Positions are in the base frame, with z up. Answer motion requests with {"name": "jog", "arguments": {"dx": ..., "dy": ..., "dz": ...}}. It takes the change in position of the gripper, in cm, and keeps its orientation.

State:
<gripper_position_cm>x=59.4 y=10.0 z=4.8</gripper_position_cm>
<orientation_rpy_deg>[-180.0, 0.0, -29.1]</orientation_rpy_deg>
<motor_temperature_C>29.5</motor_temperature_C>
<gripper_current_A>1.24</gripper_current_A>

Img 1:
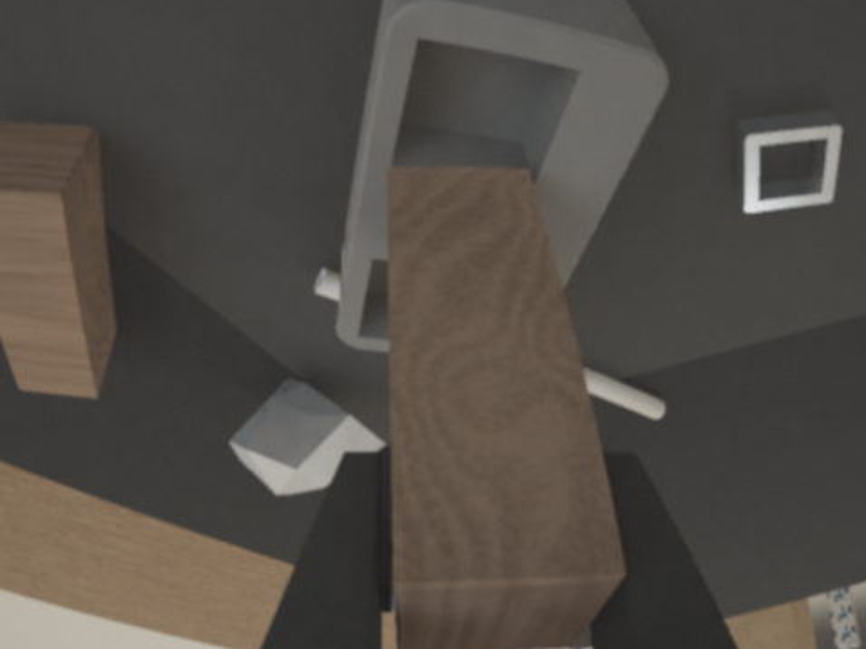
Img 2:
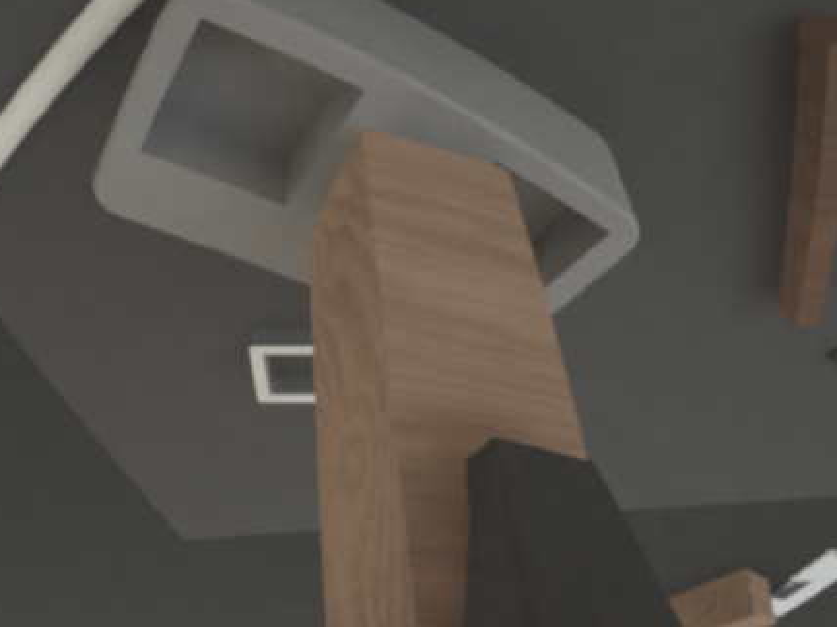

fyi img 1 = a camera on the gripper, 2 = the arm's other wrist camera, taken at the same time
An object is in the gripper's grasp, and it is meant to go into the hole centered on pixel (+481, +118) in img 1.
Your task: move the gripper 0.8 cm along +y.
{"name": "jog", "arguments": {"dx": 0.0, "dy": 0.8, "dz": 0.0}}
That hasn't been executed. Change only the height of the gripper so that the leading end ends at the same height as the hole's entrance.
{"name": "jog", "arguments": {"dx": 0.0, "dy": 0.0, "dz": -0.3}}
